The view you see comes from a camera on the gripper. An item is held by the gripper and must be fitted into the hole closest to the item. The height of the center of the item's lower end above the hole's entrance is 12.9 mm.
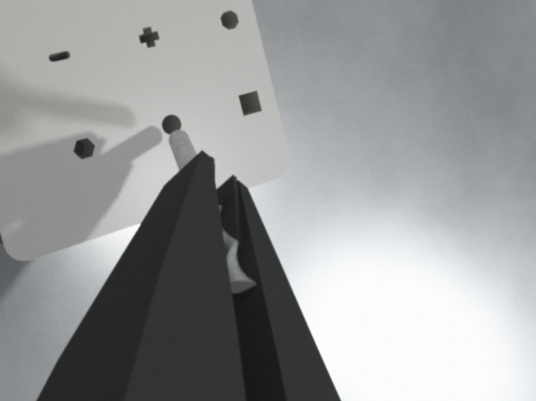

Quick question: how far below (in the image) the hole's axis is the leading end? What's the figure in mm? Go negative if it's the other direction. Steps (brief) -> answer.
Leading end at (178, 138), hole at (171, 124)
Gap along the axis ≈ 12.9 mm
Pushed straight in, it lands at (166, 139)
Its miss has a component of 14.0 px toward the bottom of the picture
Scale that way ≈ 3.08 px/mm
Offset = 14.0 / 3.08 = 4.5 mm
Final answer: 4.5

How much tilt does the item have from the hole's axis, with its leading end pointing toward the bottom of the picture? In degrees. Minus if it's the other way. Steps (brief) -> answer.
Leading end at (178, 138)
50 mm back along its center line: (210, 215)
If it were straight, that would be at (247, 138)
The difference has a component of 75.6 px toward the bottom of the picture
At about 4.4 px/mm, that's 75.6 / 4.4 = 17.2 mm
Its back end leans asin(17.2 / 50) = 20° that way, so its leading end points toward the top of the picture
Final answer: -20

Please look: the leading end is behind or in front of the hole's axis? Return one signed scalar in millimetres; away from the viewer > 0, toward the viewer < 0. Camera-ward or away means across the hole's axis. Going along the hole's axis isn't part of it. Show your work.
Leading end at (178, 138), hole at (171, 124)
Gap along the axis ≈ 12.9 mm
Pushed straight in, it lands at (166, 139)
Its miss has a component of 6.2 px toward the viewer
Scale that way ≈ 2.95 px/mm
Offset = 6.2 / 2.95 = 2.1 mm
Final answer: -2.1

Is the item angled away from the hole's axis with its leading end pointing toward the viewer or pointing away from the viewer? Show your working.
Leading end at (178, 138)
50 mm back along its center line: (210, 215)
If it were straight, that would be at (247, 138)
The difference has a component of 34.3 px toward the viewer
At about 4.06 px/mm, that's 34.3 / 4.06 = 8.4 mm
Its back end leans asin(8.4 / 50) = 10° that way, so its leading end points away from the viewer
Final answer: Away
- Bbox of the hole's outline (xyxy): [161, 114, 181, 134]
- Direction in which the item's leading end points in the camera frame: [-0.19, -0.33, 0.92]
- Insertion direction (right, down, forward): [-0.36, 0.02, 0.93]
